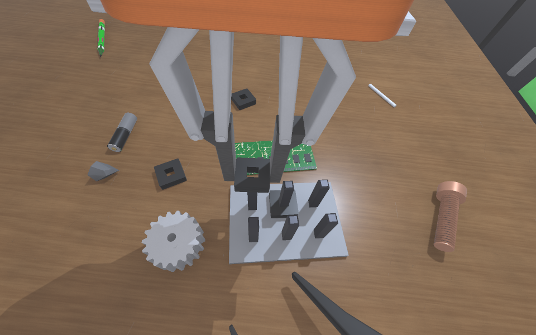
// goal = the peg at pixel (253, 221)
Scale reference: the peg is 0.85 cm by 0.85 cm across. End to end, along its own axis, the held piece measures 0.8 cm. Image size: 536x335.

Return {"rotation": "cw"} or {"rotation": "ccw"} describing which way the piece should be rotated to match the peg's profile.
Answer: {"rotation": "ccw"}

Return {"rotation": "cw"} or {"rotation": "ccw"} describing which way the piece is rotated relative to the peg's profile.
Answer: {"rotation": "cw"}

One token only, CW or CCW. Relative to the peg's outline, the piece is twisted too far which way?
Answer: CW

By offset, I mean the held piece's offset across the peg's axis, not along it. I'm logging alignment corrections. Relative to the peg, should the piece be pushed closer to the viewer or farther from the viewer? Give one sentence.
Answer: It should be pushed closer to the viewer.
